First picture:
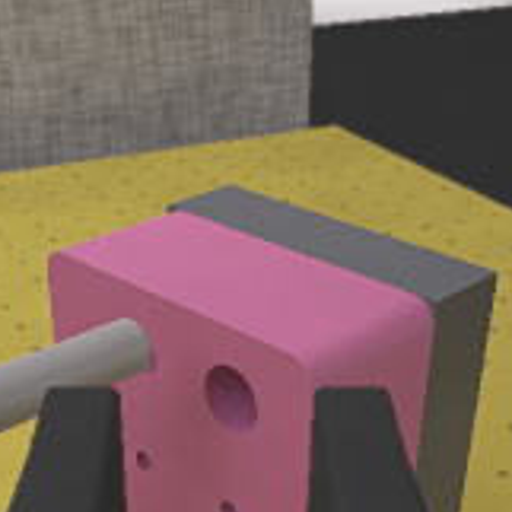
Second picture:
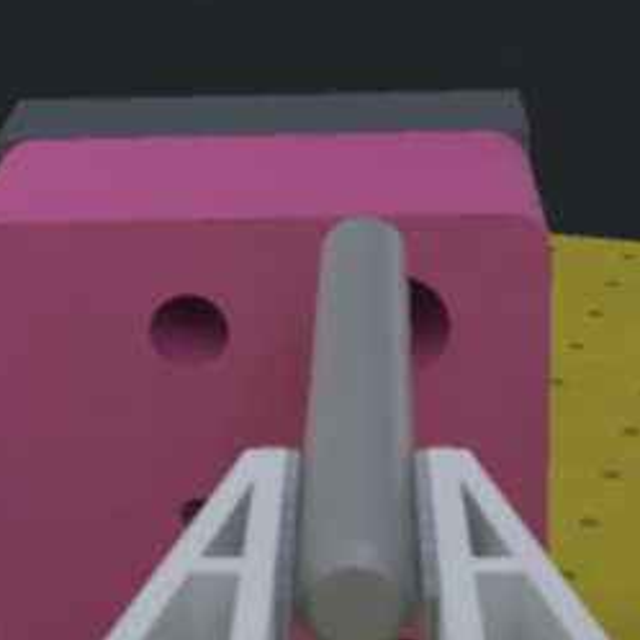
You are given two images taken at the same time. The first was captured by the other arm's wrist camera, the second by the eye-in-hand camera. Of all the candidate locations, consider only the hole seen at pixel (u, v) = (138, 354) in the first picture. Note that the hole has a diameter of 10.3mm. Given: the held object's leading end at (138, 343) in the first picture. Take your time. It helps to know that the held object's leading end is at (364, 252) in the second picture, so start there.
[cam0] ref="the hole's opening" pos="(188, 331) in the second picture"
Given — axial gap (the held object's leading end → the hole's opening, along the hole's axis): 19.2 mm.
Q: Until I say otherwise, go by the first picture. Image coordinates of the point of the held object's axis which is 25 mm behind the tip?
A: (20, 391)
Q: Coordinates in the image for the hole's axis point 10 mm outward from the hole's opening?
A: (101, 370)
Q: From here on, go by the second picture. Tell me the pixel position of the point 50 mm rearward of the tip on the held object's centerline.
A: (359, 436)
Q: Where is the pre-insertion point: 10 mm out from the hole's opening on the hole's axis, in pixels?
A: (182, 362)
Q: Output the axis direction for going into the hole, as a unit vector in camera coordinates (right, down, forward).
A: [0.00, -0.34, 0.94]
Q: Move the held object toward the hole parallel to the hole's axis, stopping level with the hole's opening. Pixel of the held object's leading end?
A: (363, 200)
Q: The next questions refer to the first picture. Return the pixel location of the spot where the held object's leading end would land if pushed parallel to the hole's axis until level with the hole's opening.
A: (216, 310)
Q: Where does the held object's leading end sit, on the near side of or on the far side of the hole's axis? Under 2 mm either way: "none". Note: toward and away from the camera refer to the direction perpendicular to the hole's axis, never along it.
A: near side
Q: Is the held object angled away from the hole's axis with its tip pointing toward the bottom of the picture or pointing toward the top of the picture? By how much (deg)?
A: down, 0.7 degrees
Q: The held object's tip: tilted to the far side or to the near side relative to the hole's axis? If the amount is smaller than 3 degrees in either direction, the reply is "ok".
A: ok
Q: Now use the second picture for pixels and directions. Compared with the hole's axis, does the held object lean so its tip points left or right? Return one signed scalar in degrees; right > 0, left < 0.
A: +0.7
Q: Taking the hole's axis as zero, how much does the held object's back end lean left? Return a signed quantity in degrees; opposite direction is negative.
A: +0.7
